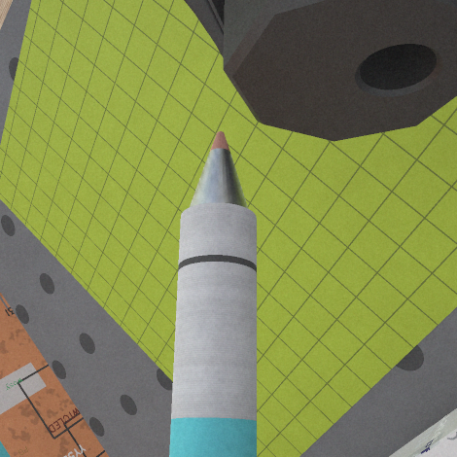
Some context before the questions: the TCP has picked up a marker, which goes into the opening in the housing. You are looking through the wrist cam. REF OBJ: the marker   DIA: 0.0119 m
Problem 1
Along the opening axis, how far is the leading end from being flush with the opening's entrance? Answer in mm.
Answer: 10.5 mm

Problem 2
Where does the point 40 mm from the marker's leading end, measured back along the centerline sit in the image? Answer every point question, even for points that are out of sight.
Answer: [214, 376]

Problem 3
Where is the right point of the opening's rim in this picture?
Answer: [436, 68]

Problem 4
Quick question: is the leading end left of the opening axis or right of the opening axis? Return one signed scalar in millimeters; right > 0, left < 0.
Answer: -29.7

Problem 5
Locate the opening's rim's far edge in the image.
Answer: [393, 93]

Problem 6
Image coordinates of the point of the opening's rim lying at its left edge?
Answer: [360, 75]

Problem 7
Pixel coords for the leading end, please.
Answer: [220, 133]

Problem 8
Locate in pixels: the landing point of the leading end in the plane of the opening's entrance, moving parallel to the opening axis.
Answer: [221, 80]

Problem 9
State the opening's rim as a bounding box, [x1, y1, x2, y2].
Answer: [360, 47, 437, 93]

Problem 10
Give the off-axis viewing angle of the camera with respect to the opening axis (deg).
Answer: 54°

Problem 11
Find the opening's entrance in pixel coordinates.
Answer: [398, 72]
